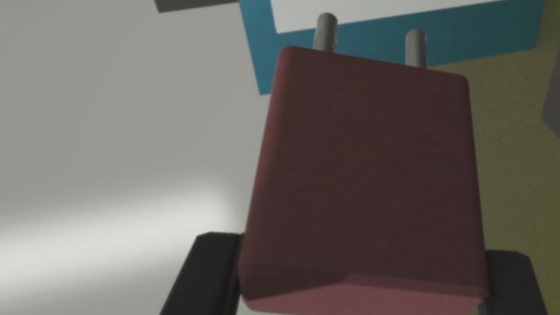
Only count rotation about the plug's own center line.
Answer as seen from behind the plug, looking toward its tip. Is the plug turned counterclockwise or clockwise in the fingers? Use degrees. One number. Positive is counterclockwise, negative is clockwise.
-8.5
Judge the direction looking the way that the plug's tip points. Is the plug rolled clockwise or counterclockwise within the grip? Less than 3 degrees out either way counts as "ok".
Clockwise
